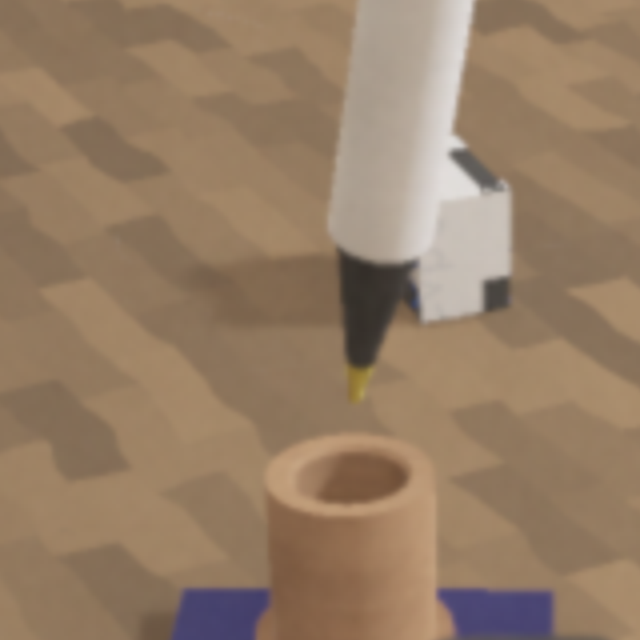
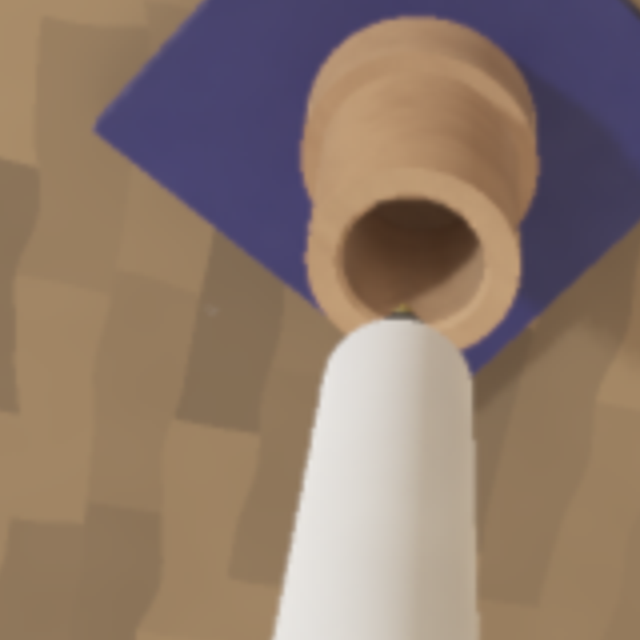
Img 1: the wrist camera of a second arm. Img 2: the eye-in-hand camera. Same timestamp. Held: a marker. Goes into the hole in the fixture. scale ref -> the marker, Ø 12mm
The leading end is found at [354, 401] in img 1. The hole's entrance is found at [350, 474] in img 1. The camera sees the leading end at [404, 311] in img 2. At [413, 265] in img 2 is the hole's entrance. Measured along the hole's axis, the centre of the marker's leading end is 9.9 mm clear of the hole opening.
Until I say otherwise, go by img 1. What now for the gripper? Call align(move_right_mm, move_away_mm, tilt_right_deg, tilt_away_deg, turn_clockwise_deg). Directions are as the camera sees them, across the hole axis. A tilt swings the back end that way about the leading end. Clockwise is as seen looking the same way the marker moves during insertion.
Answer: align(-0.7, 0.2, -8, 12, 0)
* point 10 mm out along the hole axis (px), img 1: [347, 400]
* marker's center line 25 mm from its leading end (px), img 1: [380, 231]
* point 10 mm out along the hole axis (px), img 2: [410, 317]
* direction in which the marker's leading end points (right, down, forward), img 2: [-0.09, -0.41, 0.91]
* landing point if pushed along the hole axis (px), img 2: [408, 260]
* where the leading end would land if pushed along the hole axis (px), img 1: [356, 474]
